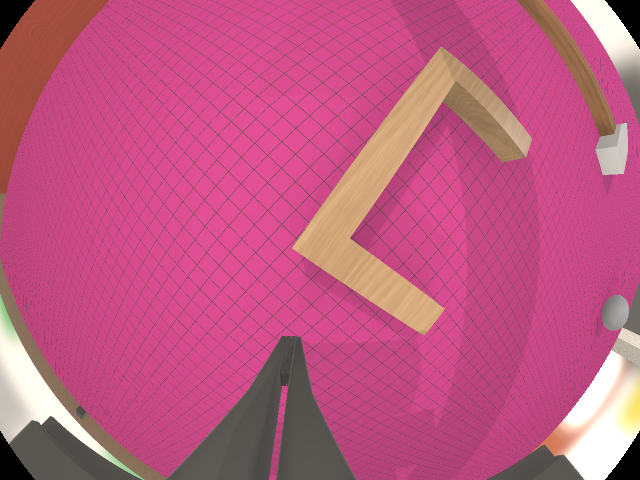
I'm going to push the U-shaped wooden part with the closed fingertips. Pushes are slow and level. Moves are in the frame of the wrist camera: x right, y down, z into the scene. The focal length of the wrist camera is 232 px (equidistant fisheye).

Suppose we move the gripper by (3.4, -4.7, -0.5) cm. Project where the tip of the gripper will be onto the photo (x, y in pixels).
(375, 232)

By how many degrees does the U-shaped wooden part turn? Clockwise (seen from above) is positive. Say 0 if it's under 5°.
0

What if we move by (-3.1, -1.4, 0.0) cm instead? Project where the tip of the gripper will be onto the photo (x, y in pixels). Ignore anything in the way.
(221, 307)

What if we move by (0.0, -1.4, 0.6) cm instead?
(292, 308)

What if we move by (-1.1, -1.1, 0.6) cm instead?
(267, 313)
